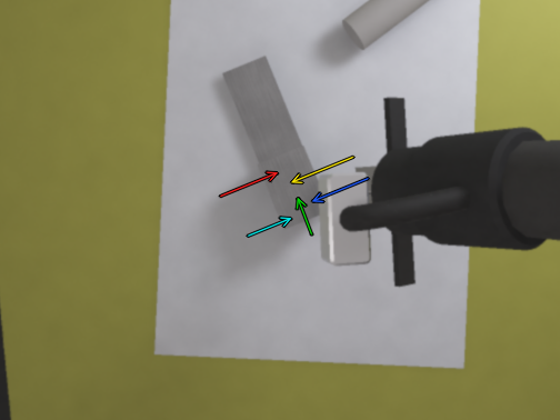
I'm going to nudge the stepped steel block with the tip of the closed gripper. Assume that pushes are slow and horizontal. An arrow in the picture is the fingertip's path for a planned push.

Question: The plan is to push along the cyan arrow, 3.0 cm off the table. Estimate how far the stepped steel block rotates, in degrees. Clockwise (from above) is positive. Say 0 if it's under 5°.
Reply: -18

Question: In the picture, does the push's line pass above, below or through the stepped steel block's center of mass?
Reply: Below it

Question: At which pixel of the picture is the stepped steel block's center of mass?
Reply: (286, 168)

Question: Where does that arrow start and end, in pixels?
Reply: From (247, 235) to (290, 218)
